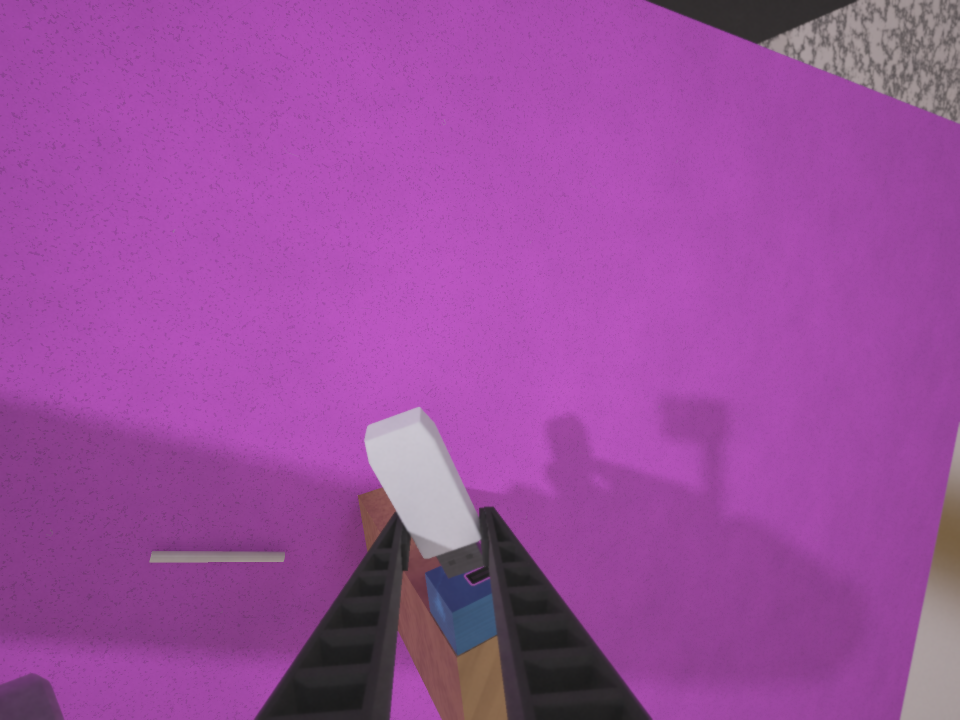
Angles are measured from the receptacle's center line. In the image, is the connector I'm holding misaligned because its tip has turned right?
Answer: Yes
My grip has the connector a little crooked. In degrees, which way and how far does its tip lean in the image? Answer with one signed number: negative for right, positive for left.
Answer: -15°
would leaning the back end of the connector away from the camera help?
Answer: yes
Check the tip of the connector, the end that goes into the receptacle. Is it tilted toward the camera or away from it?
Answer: Away from it
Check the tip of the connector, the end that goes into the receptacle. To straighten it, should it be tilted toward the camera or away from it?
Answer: Toward the camera
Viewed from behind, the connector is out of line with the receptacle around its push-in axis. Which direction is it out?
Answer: Clockwise
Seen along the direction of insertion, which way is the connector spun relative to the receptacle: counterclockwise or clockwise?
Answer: It's spun clockwise.
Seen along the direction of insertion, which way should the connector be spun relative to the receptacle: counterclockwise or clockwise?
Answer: It should be spun counterclockwise.
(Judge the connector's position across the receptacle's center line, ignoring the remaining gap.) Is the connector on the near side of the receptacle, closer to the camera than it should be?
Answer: Yes
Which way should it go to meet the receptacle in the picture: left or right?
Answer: Right
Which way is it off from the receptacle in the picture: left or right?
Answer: Left
